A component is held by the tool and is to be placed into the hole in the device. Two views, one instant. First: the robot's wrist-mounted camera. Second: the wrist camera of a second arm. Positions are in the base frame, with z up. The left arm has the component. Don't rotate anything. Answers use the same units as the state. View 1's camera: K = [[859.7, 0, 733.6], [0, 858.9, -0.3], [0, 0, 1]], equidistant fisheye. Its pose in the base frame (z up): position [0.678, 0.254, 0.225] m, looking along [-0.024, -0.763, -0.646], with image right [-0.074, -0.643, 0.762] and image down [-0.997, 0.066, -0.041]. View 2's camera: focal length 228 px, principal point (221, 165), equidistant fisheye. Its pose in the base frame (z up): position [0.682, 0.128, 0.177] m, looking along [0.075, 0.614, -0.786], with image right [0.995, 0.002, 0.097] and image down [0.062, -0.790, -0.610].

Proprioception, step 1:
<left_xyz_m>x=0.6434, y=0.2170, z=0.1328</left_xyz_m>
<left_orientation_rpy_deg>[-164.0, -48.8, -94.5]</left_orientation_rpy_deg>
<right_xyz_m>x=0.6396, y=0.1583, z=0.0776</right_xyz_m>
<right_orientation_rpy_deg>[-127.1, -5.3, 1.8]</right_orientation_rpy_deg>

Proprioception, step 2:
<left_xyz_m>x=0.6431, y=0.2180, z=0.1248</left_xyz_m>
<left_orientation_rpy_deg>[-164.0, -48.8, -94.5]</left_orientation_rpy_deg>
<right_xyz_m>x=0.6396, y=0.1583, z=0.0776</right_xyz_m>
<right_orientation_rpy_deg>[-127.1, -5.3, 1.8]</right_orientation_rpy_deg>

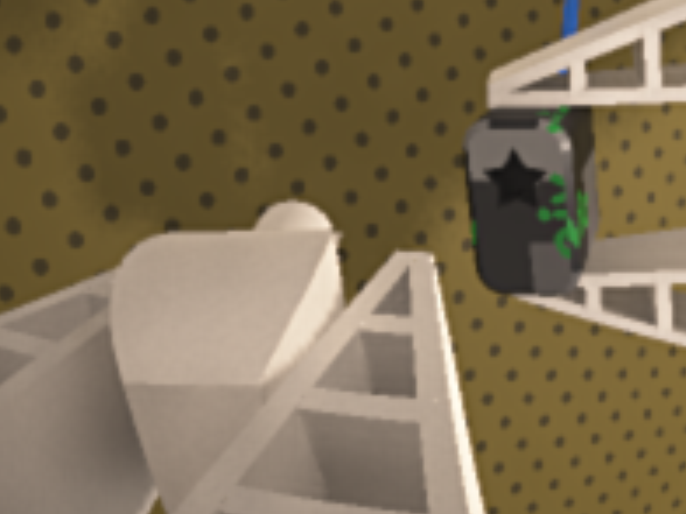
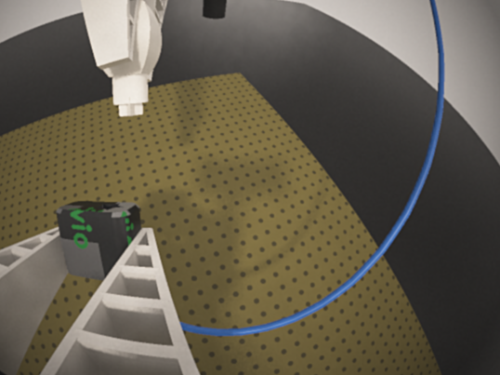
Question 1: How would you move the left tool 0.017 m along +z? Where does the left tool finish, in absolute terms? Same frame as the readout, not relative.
x=0.6431, y=0.2180, z=0.1418
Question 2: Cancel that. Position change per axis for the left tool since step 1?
x=-0.0003, y=0.0010, z=-0.0080
